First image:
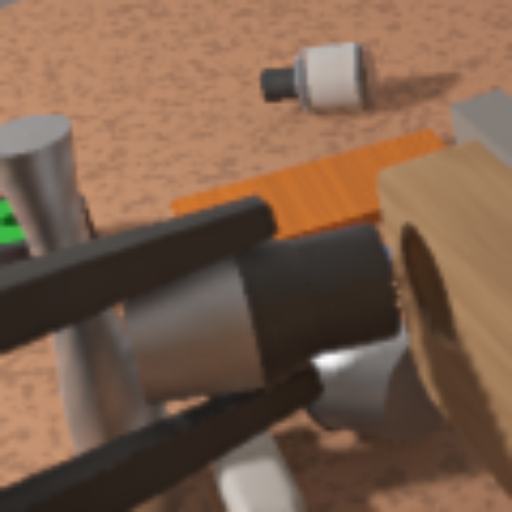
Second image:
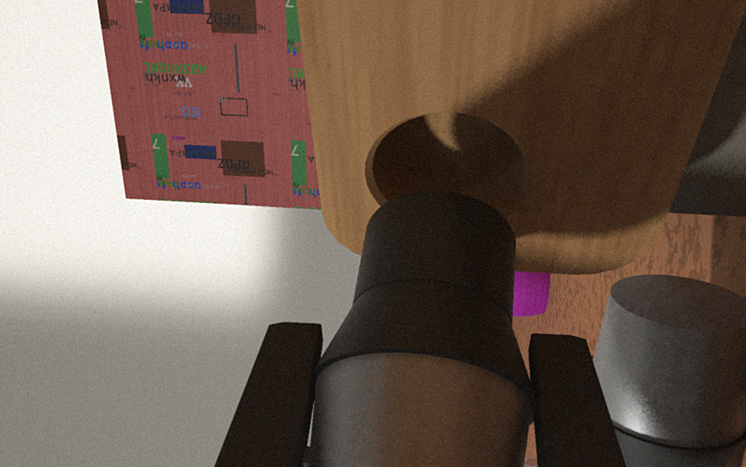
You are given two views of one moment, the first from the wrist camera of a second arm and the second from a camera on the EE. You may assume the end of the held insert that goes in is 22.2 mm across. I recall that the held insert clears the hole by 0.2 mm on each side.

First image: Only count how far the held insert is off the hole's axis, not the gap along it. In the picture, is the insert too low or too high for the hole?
It's too high in the picture.
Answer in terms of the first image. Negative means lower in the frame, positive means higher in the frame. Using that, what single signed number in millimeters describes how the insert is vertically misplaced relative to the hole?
+4 mm
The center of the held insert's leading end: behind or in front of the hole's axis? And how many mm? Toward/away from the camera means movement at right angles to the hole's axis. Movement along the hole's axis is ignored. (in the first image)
Behind, 5 mm
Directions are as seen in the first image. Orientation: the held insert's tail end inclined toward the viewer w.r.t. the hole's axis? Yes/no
No
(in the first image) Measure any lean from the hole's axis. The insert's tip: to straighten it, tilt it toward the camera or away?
Away, by 5°.
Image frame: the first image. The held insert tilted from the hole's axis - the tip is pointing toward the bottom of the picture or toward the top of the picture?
Down
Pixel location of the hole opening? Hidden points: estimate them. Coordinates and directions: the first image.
(427,286)
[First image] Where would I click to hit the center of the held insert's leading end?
(386,279)
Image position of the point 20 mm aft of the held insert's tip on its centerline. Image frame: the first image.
(279,305)
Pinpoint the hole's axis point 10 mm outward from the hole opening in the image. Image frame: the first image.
(377,304)
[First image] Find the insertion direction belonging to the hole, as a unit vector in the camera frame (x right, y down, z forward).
[0.89, -0.32, 0.32]
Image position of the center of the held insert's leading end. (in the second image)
(440,234)
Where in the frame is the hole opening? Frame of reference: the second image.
(447,177)
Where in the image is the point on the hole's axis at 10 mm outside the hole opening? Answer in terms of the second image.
(444,227)
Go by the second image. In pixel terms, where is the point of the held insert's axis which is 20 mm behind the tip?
(426,356)
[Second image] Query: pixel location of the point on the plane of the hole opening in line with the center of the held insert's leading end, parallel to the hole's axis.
(442,207)
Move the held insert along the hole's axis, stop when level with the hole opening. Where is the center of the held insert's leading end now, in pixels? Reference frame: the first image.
(414,269)
